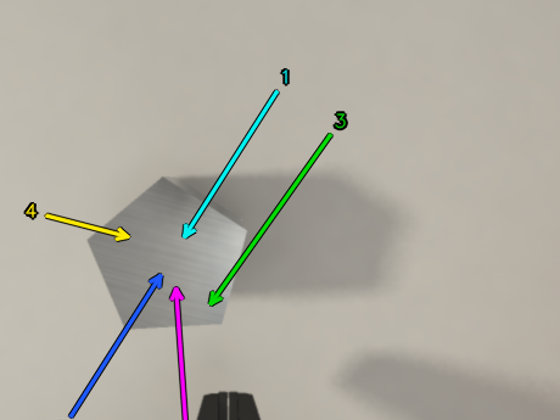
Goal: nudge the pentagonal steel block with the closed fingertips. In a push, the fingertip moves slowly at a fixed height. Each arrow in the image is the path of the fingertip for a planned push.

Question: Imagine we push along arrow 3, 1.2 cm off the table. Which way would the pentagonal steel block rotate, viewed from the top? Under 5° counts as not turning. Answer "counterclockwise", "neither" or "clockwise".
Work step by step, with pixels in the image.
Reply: The push goes from (330, 135) to (211, 303).
In the image, it goes mostly down.
The center of mass is at (175, 251).
The push's line passes right of the center of mass.
Pushing down, right of the center of mass, turns it clockwise.
Answer: clockwise
